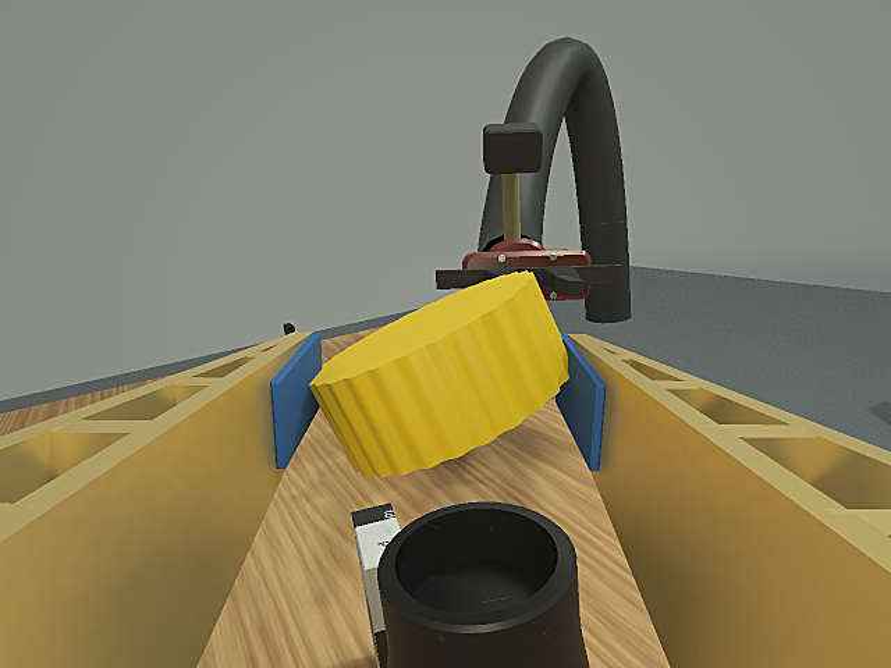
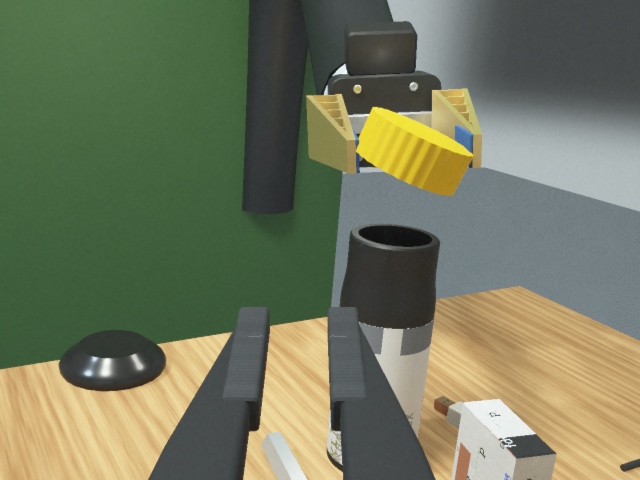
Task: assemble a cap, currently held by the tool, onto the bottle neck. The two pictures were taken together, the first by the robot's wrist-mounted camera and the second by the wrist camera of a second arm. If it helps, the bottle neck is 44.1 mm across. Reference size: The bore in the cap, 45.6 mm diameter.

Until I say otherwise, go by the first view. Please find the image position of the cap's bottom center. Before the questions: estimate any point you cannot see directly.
(460, 407)

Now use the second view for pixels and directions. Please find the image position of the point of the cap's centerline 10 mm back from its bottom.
(413, 150)

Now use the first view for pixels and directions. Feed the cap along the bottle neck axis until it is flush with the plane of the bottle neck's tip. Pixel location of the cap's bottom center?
(474, 541)

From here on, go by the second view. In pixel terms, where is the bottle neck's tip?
(395, 235)

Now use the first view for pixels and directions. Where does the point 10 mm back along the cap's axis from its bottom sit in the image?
(439, 366)

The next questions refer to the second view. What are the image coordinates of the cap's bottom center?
(404, 169)

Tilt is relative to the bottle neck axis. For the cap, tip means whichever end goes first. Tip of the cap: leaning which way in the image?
Left

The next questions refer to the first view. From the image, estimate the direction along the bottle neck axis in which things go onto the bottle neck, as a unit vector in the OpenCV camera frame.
[0.11, 0.96, 0.26]

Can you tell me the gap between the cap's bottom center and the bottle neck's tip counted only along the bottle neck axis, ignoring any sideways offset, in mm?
33

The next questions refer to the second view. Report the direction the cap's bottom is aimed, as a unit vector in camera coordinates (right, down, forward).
[-0.40, 0.86, 0.33]

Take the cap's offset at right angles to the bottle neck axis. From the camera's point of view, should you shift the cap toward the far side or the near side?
The far side

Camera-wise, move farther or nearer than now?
Farther

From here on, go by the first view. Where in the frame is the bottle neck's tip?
(475, 553)

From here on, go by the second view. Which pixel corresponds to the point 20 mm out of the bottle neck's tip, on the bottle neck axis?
(399, 195)

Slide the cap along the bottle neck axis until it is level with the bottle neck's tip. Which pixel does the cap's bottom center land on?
(396, 238)

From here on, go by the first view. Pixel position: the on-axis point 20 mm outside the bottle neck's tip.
(466, 473)

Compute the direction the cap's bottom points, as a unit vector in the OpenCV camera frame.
[0.43, 0.89, 0.18]

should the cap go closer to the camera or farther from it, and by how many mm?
closer to the camera, 4 mm

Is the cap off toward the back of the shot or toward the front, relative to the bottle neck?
Toward the back
